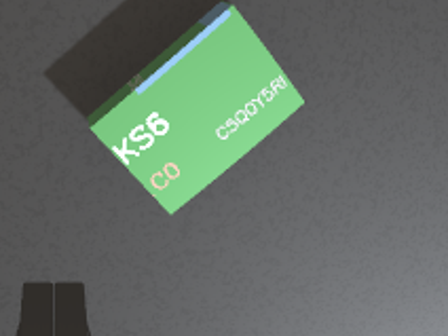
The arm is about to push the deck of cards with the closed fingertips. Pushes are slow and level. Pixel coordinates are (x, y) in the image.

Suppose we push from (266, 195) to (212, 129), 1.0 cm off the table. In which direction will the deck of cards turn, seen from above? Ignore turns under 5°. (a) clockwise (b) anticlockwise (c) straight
c
